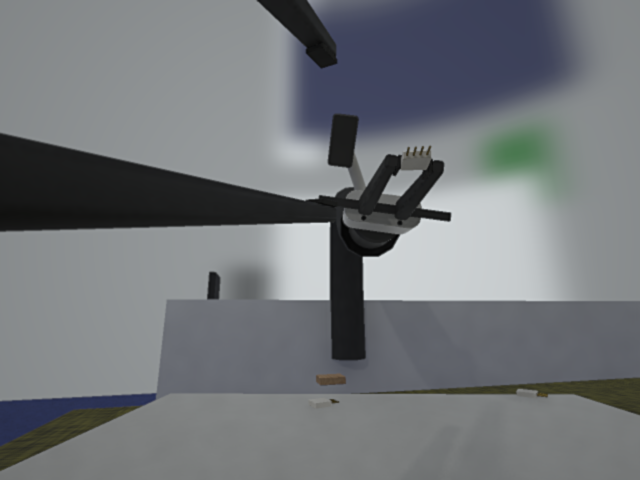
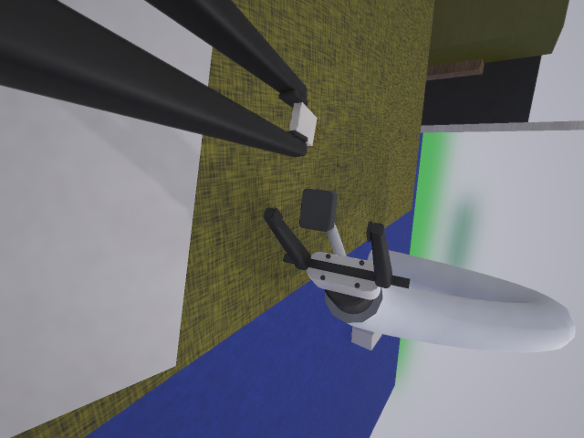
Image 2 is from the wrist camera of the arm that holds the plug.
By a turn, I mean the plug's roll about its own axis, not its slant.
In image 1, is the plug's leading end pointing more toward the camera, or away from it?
toward
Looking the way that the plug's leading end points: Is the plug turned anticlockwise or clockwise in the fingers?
clockwise
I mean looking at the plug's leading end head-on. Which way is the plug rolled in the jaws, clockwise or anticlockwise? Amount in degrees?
7.1 degrees anticlockwise
